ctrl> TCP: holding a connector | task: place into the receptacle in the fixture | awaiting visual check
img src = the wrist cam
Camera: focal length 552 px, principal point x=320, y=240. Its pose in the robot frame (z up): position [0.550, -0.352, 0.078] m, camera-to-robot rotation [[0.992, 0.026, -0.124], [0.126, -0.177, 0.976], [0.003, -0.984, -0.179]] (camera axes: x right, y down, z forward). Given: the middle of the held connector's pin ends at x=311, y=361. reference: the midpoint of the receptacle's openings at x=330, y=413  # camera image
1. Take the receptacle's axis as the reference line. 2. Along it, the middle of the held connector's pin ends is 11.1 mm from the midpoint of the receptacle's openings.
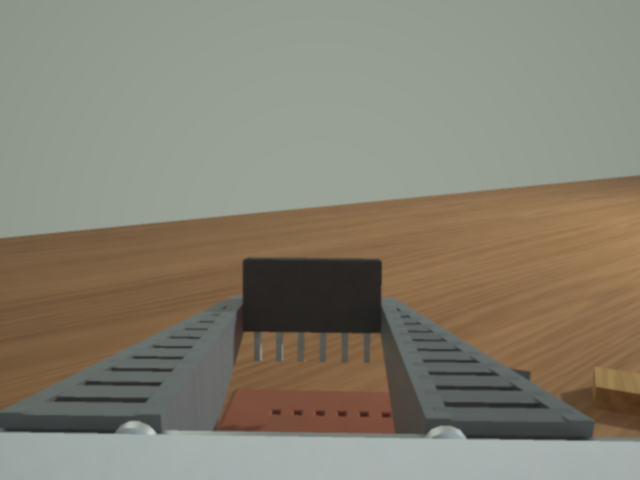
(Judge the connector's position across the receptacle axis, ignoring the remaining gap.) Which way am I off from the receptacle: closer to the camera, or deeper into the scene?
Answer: Deeper into the scene.

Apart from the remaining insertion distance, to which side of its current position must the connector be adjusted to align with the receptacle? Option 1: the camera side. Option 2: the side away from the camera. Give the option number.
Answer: 1

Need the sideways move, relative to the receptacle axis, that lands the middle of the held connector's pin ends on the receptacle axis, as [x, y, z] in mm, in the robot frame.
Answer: [4.7, -3.0, 0.0]

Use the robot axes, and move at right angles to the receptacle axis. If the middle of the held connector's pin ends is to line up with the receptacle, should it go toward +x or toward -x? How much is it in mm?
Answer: +x, 5 mm
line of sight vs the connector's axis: 75 deg

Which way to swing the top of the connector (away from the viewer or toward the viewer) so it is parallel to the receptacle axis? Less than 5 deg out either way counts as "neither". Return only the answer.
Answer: toward

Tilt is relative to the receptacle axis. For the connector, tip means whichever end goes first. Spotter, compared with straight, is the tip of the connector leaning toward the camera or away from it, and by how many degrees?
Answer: Toward the camera, 8°

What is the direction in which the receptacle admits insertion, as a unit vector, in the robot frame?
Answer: [0.00, 0.00, -1.00]

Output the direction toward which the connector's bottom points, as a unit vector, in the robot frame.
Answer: [0.01, -0.14, -0.99]
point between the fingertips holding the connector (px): x=313, y=307

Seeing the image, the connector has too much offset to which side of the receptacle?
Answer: The left

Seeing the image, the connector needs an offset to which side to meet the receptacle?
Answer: The right

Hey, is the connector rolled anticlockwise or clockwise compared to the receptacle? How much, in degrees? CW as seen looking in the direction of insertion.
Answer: anticlockwise, 1 deg
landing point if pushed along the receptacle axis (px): x=311, y=405
